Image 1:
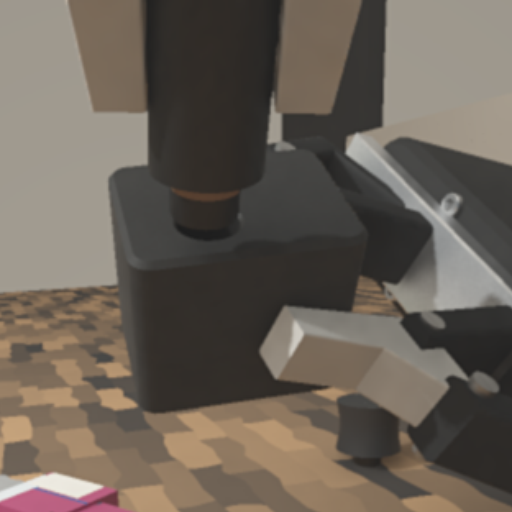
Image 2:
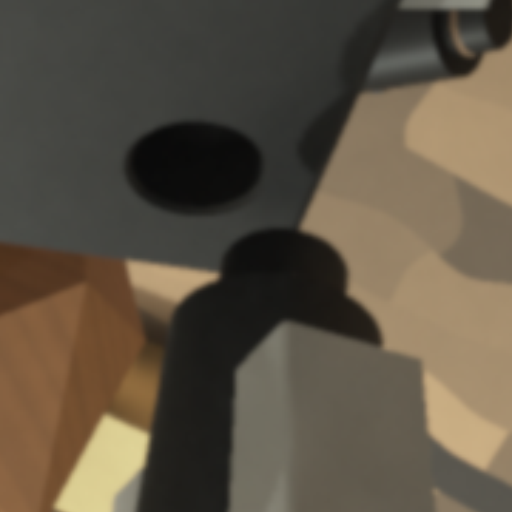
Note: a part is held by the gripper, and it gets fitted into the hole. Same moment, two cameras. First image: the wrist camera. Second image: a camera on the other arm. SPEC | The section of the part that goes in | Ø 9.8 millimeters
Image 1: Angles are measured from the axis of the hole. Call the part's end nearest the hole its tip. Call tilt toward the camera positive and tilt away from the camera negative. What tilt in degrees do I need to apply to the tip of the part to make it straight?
-6°
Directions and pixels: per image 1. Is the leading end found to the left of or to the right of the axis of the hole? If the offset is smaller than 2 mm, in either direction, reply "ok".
ok
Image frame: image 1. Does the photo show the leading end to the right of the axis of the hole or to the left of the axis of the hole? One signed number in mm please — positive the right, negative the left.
-1
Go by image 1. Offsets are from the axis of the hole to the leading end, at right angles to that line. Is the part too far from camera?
No
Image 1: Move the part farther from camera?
Yes
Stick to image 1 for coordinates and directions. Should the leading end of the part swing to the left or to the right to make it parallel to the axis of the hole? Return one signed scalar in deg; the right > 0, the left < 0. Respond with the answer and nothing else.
1
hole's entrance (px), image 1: (208, 221)
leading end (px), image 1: (204, 215)
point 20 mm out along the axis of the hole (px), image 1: (210, 88)
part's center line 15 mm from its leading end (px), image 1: (209, 103)
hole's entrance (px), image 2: (196, 171)
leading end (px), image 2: (284, 268)
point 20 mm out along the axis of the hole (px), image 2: (179, 407)
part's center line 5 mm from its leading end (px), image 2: (277, 322)
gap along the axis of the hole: 6 mm
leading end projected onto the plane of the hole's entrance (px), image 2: (287, 205)
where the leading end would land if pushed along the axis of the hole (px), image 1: (203, 250)
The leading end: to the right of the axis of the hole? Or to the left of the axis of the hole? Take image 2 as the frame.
right
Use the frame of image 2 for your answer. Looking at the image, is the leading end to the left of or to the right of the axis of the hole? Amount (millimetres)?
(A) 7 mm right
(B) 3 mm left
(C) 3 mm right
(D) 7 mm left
A
